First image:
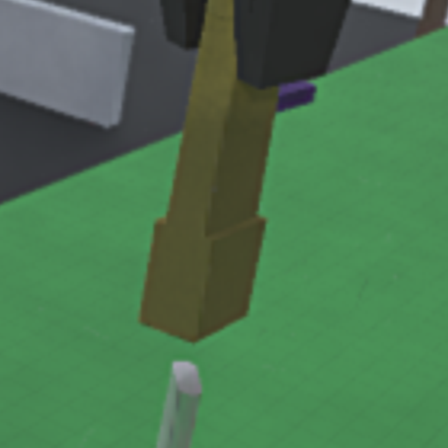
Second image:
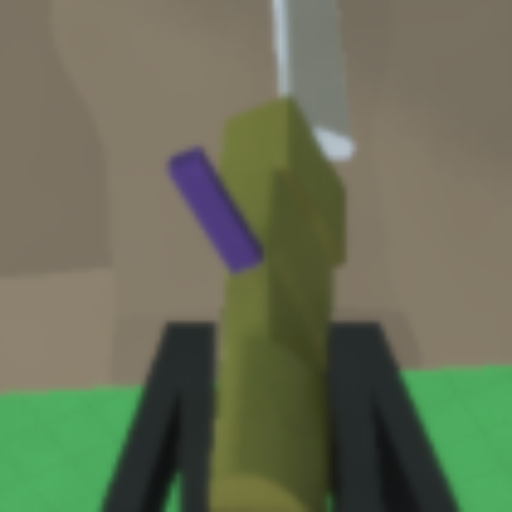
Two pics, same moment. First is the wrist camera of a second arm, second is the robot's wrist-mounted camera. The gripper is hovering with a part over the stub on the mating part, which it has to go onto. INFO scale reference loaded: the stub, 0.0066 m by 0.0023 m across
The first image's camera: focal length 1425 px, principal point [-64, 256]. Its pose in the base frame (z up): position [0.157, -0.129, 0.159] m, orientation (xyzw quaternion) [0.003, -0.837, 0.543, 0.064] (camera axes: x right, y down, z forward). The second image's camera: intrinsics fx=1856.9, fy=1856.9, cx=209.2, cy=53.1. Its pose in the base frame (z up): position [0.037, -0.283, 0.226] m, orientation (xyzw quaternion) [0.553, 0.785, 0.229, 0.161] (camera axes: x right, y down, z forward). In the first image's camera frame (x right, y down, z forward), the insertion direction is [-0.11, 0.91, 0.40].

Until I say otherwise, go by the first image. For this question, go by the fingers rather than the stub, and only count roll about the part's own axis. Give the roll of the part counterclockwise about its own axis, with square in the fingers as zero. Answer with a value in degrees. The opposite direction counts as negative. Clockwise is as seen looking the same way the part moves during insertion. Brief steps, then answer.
Across its leading end, its midline runs from [164, 310] to [222, 331]
Square in the fingers, that would run from [175, 307] to [212, 334]
So it's rolled about 27° counterclockwise
Answer: 27

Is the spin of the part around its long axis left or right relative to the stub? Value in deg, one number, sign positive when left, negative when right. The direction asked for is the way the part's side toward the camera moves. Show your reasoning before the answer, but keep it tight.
Across its leading end, its midline runs from [164, 310] to [222, 331]
Matched to the stub, that would run from [160, 316] to [226, 324]
So it's rolled about 36° left
Answer: 36

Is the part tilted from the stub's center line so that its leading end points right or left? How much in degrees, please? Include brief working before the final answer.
Leading end at [193, 320]
20 mm back along its center line: [231, 114]
If it were straight, that would be at [234, 118]
The difference has a component of 3.8 px left
At about 11.48 px/mm, that's 3.8 / 11.48 = 0.3 mm
Its back end leans asin(0.3 / 20) = 1° that way, so its leading end points right
Answer: 1 degree right

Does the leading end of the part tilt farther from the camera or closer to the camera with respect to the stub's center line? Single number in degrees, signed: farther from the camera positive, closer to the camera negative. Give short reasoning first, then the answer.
If it were straight, the part would be seen about 65° from end-on
It's seen about 69° from end-on
Its back end leans 69 - 65 = 4° farther from the camera, so its leading end points closer to the camera
Answer: -4

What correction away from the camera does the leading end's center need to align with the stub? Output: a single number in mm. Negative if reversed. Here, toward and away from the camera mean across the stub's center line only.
-3.3

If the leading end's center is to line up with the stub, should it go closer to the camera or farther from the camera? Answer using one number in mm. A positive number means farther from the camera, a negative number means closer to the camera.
-3.3
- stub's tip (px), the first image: [187, 377]
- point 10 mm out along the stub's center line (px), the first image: [207, 280]
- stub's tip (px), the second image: [317, 139]
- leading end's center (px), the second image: [285, 154]
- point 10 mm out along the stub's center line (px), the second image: [323, 211]
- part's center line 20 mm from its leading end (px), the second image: [278, 309]
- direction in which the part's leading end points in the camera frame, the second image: [0.06, -0.52, 0.85]
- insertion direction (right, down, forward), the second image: [0.00, -0.54, 0.84]
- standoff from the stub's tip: 4.3 mm
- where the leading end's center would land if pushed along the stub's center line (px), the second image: [283, 124]
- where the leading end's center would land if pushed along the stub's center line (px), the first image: [184, 361]

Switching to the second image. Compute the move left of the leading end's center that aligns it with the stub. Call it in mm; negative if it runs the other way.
-2.8

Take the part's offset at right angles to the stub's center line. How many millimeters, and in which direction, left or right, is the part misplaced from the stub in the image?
2.8 mm, left
